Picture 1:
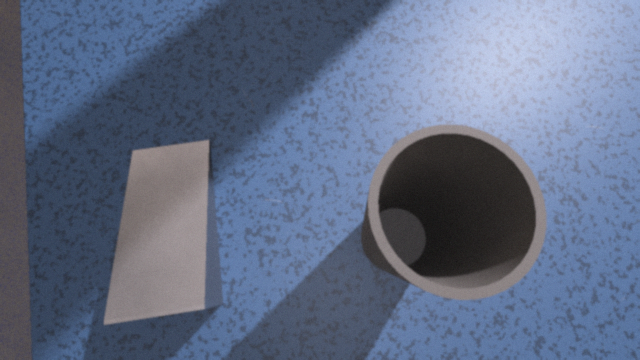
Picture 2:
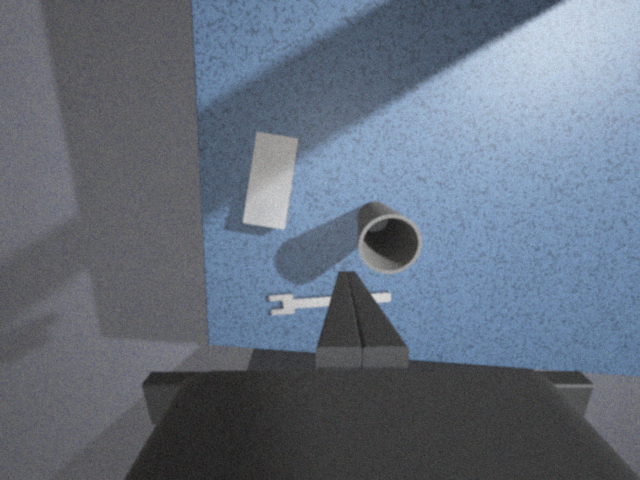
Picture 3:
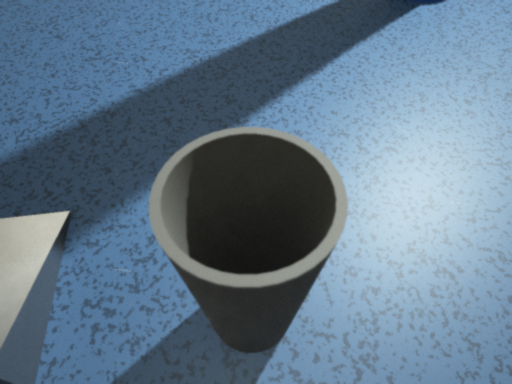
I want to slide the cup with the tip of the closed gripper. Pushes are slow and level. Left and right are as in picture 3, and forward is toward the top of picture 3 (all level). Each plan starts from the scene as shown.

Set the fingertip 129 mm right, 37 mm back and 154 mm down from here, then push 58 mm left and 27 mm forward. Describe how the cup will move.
It starts to tip over.

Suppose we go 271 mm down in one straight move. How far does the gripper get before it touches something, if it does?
About 209 mm

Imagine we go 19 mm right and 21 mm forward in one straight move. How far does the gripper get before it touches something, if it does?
All the way

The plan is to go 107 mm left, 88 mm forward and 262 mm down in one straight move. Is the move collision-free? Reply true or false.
false
